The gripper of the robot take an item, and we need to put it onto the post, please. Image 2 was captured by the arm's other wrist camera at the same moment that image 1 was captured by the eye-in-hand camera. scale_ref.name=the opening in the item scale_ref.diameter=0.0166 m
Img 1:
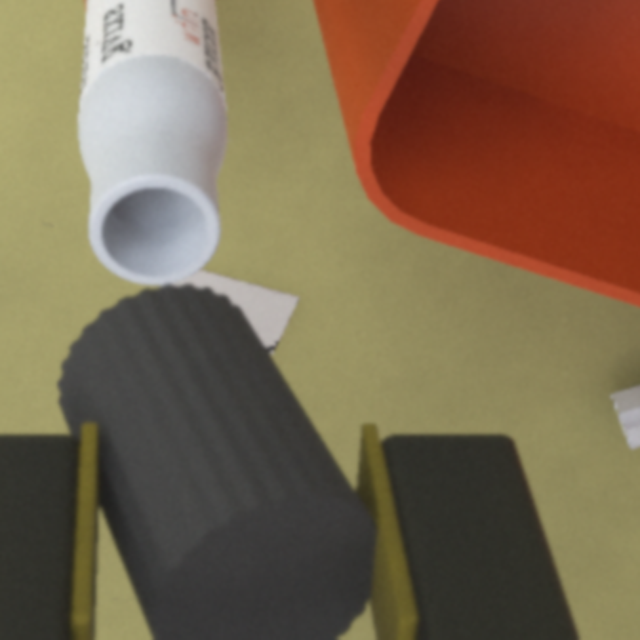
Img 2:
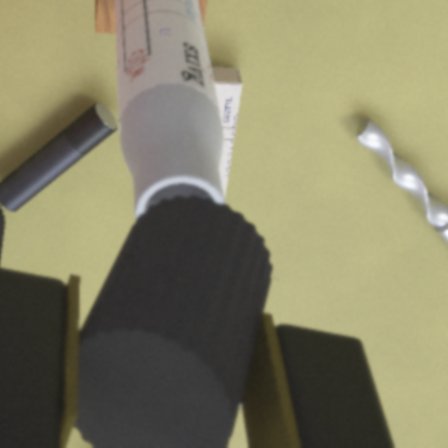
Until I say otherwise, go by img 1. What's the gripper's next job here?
Swing the item's tail end 18 deg left, pivoting on its leading end. Shift the item 5.2 mm toward the camera. Then slide it straight on.
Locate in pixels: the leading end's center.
(157, 369)
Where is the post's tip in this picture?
(154, 232)
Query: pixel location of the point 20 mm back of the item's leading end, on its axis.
(225, 504)
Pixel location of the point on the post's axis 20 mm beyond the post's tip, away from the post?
(156, 344)
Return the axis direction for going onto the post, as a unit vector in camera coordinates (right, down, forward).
[0.00, -0.44, 0.90]
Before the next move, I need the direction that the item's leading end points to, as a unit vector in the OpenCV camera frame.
[-0.31, -0.42, 0.85]
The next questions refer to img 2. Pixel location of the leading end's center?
(198, 259)
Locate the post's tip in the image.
(180, 213)
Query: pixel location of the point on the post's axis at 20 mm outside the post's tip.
(190, 298)
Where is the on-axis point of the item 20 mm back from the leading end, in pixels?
(165, 347)
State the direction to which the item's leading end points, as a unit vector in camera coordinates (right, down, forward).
[0.30, -0.34, 0.89]
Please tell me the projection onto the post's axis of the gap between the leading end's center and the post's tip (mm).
17.6
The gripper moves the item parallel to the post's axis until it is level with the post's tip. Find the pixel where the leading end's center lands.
(188, 188)
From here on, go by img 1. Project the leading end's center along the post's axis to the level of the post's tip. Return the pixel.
(155, 270)
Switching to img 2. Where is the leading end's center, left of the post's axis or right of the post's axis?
right
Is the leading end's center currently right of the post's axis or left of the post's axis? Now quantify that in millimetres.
1.9 mm right
